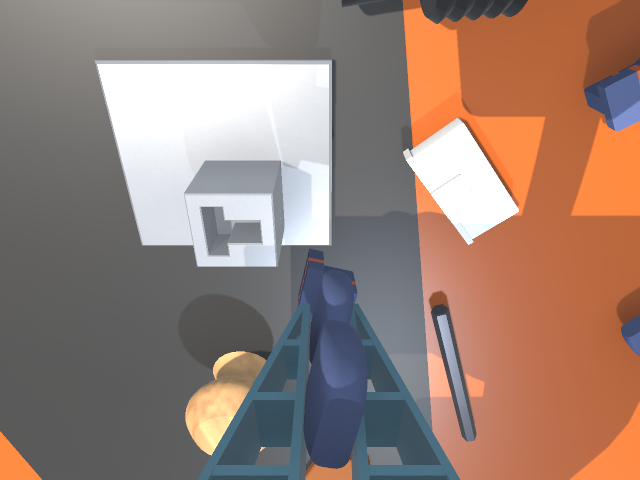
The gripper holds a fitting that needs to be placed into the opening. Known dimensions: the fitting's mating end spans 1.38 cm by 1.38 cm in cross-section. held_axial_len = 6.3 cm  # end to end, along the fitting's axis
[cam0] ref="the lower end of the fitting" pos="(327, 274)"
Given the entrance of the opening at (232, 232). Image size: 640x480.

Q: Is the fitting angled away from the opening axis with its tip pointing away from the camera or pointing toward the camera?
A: away
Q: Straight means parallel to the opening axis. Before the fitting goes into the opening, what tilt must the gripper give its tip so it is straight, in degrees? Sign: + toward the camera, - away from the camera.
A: +13°
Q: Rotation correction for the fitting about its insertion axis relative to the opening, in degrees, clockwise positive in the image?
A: -14
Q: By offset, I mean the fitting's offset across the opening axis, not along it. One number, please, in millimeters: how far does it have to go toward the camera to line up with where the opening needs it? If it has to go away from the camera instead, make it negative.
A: +7.7 mm
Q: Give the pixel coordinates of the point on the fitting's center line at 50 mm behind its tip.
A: (333, 382)
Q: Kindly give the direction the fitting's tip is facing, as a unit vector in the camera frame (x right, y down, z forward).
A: [-0.03, -0.31, 0.95]
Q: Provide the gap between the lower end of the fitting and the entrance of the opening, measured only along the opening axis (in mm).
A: 1.8 mm
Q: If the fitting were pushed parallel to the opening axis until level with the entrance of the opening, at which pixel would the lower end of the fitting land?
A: (327, 271)
